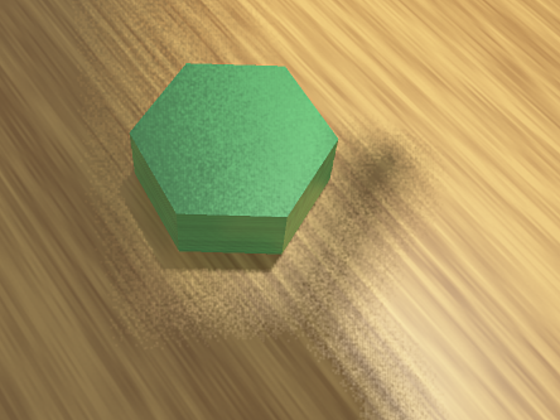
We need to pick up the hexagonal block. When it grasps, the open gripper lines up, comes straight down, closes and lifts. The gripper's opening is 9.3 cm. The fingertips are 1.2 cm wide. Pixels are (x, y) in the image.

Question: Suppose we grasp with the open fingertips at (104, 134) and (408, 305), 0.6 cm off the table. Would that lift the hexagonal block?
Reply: Yes.
